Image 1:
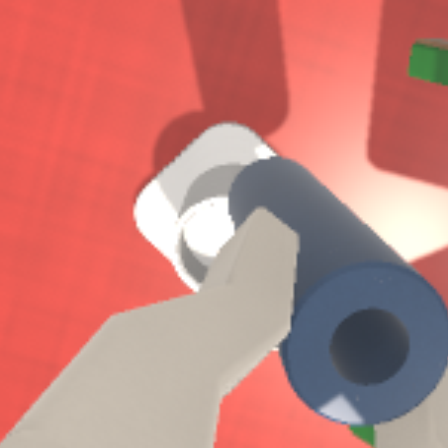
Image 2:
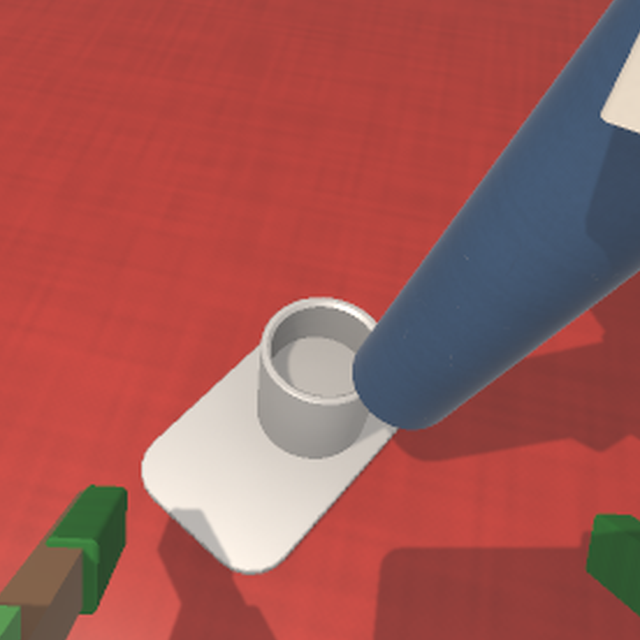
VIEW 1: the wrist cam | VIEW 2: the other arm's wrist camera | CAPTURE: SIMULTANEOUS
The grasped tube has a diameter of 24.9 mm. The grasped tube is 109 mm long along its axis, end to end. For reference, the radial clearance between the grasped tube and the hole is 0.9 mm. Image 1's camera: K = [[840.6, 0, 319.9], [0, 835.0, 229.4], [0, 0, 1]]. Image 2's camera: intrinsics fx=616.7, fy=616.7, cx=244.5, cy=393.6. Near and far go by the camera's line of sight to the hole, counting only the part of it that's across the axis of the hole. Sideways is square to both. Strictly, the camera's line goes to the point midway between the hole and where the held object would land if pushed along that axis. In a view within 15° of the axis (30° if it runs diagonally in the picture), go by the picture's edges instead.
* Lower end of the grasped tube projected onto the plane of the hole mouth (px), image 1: (274, 196)

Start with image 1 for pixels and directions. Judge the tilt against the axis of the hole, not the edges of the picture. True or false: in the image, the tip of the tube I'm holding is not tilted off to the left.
False

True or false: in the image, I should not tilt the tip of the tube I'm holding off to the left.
True
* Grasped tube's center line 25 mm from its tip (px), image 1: (287, 222)
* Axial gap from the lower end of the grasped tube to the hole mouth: 5 mm
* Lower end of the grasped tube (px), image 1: (274, 202)
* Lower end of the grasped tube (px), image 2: (404, 378)

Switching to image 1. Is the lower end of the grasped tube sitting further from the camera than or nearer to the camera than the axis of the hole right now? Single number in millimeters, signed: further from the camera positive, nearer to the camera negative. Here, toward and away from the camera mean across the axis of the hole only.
-17

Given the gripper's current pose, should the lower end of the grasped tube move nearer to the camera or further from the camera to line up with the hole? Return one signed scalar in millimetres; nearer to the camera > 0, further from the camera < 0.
-17
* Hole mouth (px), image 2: (325, 347)
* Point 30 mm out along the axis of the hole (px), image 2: (343, 265)

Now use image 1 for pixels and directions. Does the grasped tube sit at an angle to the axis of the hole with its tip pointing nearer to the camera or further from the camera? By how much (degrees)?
9 deg further
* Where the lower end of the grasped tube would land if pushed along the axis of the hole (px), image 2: (398, 390)
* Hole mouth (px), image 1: (227, 250)
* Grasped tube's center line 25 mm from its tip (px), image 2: (454, 327)
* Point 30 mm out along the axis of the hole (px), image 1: (219, 295)

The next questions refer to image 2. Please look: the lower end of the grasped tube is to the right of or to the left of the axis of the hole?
Right

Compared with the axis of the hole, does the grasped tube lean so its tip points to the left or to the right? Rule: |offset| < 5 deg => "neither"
Left

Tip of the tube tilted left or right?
Left
